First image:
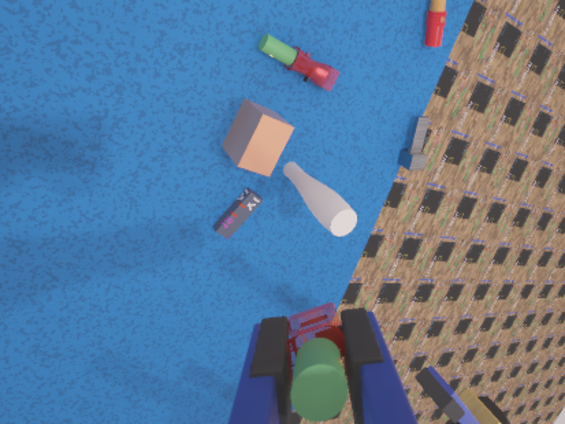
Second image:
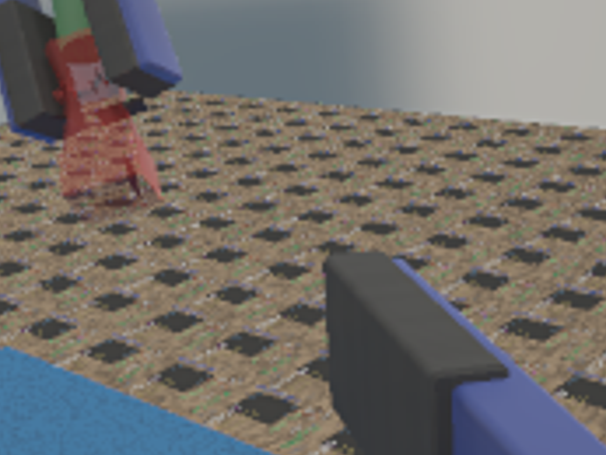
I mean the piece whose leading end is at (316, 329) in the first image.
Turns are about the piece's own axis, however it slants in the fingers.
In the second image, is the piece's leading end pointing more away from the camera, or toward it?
toward
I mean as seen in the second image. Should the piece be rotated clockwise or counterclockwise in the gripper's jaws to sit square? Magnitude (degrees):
12° counterclockwise
